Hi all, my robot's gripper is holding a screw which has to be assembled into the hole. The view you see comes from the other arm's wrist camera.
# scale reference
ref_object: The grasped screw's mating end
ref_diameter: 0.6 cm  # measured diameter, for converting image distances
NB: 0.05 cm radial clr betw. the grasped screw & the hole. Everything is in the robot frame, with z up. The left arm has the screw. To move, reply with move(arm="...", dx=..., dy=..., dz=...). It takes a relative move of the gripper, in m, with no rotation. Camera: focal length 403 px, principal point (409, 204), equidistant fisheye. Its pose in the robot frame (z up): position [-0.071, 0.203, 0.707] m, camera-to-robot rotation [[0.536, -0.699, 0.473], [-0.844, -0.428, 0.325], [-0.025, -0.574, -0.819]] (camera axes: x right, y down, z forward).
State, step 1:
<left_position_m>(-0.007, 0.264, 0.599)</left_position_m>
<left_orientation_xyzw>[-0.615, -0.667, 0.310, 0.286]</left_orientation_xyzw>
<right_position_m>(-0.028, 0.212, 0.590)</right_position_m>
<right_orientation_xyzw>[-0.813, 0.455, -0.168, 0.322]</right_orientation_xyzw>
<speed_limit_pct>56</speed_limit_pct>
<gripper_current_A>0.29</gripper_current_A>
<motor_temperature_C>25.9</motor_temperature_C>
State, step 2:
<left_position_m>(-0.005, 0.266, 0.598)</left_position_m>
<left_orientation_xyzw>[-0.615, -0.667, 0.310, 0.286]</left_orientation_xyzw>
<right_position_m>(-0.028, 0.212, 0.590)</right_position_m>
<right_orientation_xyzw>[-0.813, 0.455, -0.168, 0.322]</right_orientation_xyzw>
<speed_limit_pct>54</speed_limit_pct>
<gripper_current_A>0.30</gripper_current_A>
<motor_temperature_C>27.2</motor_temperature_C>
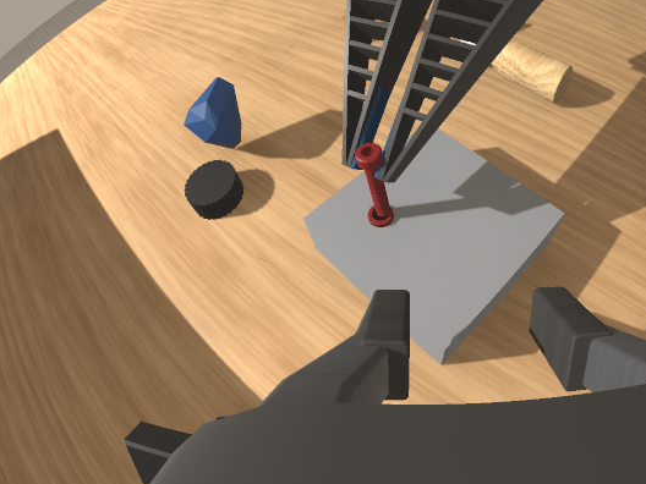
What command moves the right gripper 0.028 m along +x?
move(arm="right", dx=0.028, dy=0.000, dz=0.000)
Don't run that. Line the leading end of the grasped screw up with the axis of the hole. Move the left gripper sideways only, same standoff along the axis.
move(arm="left", dx=-0.001, dy=0.001, dz=0.000)
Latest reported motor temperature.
27.2 C
